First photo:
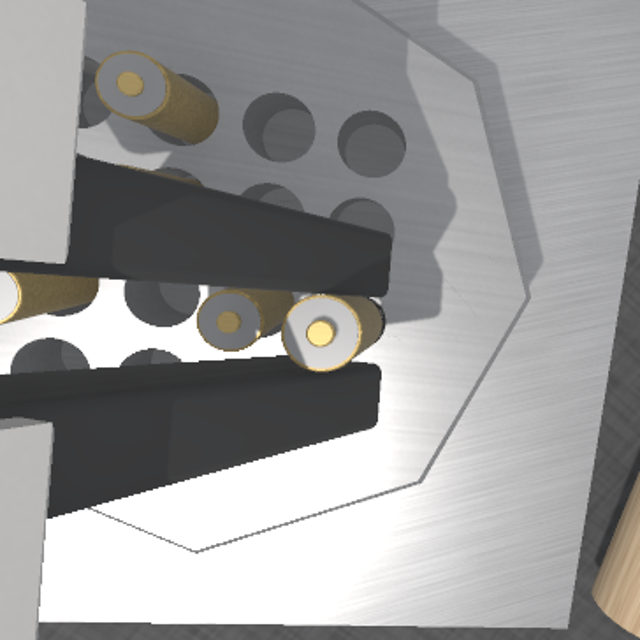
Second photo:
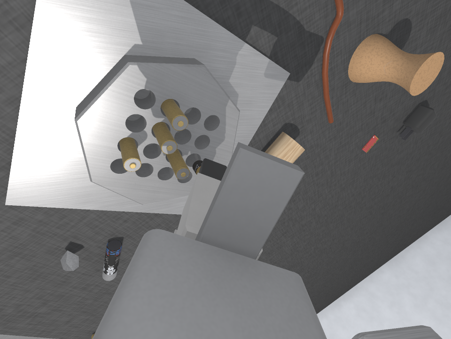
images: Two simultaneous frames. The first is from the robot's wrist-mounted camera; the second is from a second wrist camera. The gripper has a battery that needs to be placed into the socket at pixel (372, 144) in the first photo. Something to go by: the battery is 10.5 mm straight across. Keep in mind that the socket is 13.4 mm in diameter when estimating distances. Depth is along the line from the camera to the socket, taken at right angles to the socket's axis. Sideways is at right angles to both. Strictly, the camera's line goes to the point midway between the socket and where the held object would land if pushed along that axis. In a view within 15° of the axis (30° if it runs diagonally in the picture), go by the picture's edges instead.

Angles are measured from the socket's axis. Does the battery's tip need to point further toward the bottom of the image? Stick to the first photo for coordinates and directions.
No

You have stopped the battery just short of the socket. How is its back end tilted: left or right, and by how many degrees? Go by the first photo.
Left, 3°

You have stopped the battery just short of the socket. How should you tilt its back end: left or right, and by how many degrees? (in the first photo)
Right, 3°

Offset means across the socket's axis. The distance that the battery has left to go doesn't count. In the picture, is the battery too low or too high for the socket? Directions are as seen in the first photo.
It's too low in the picture.

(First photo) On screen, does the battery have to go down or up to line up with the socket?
Up

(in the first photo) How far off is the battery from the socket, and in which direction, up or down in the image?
35 mm down

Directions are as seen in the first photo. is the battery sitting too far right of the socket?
no
